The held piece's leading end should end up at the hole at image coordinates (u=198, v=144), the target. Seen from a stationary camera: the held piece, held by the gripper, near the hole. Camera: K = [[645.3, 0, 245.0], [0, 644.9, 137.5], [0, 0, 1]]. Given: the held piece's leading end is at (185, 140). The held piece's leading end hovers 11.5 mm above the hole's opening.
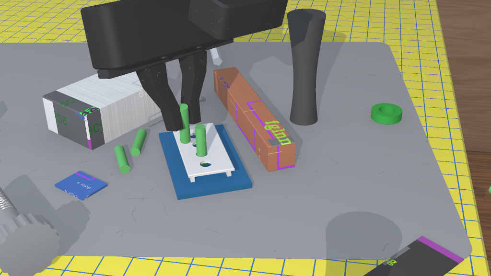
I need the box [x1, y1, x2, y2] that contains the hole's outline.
[192, 141, 203, 147]
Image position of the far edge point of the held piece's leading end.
(185, 137)
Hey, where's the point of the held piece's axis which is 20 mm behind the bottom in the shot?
(183, 119)
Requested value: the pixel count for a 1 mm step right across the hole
1.3
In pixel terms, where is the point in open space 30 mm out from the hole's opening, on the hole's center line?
(195, 110)
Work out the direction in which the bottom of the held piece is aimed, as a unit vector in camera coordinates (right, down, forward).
[0.01, 0.77, 0.64]
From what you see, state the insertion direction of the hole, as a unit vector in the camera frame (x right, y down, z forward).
[0.02, 0.87, 0.49]
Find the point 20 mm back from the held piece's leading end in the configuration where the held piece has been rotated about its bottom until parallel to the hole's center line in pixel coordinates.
(183, 117)
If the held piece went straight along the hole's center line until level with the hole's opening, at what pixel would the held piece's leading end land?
(186, 153)
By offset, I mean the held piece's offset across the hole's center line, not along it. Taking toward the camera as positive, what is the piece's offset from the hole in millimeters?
13 mm
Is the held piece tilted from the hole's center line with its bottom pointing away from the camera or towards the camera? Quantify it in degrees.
10.5° away
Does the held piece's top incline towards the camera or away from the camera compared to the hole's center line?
Towards
